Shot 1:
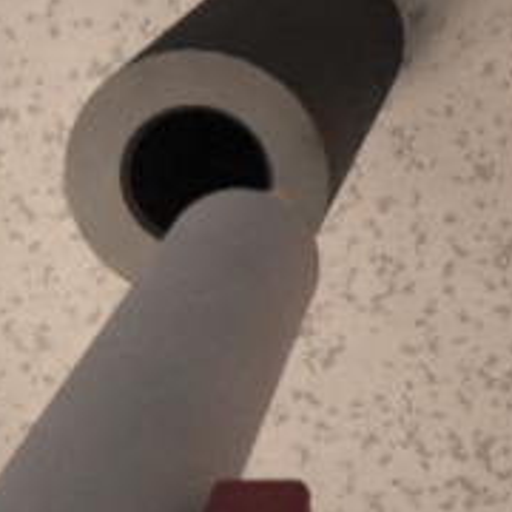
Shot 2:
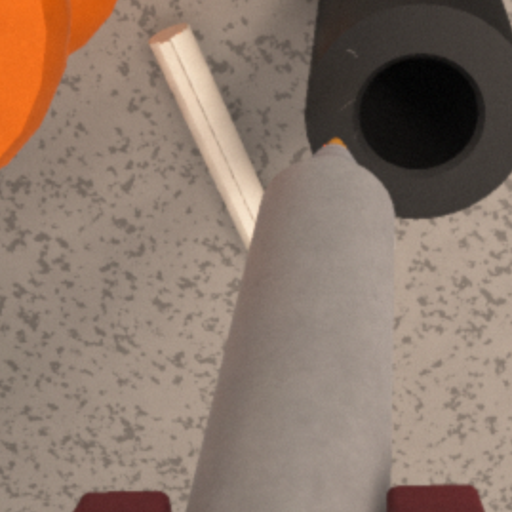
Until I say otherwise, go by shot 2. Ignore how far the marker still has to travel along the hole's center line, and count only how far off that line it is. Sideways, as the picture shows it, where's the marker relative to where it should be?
Too far left

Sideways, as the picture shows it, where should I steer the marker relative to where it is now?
Further right

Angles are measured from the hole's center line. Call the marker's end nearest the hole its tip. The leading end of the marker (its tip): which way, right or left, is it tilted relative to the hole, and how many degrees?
Right, 2°
